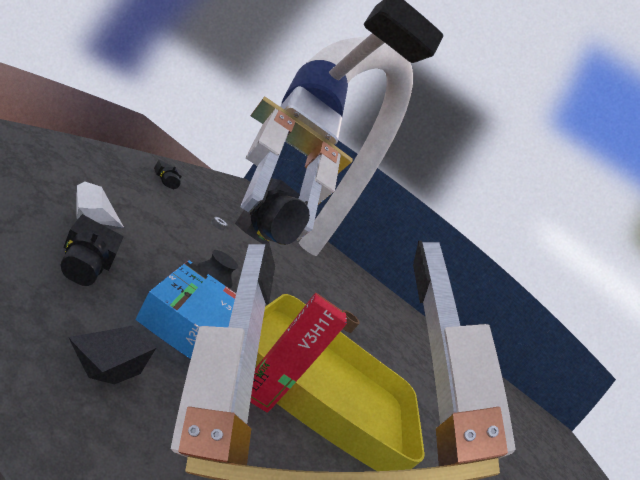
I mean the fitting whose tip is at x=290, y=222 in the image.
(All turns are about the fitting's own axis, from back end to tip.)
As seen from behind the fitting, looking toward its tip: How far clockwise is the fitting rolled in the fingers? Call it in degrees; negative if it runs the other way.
-4
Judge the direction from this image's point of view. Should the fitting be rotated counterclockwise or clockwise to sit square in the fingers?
Counterclockwise
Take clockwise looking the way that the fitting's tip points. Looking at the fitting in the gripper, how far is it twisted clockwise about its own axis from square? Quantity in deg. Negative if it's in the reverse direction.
-4
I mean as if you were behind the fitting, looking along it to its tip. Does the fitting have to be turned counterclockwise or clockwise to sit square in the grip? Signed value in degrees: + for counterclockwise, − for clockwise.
-4
